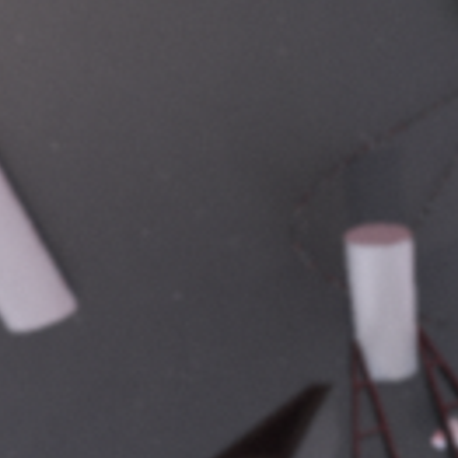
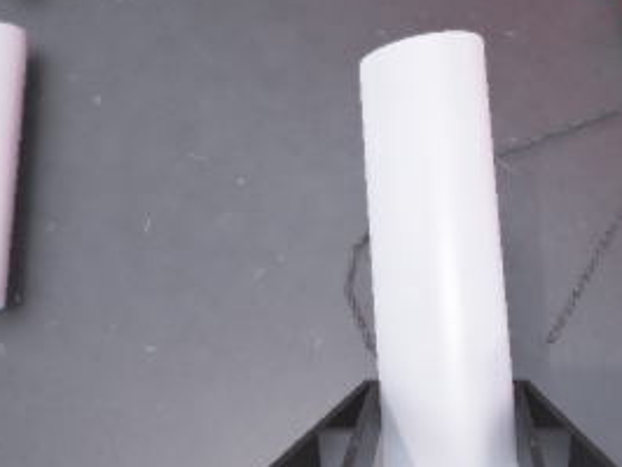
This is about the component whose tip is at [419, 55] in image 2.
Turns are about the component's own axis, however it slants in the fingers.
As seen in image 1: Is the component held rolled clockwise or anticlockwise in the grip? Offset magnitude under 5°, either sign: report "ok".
clockwise
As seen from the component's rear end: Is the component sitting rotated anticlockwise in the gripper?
yes
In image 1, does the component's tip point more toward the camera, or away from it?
toward
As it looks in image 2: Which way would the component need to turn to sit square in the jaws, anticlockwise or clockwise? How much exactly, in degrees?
19° clockwise
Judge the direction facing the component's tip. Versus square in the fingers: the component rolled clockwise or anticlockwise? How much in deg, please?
19° clockwise
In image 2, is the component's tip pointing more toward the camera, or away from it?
away
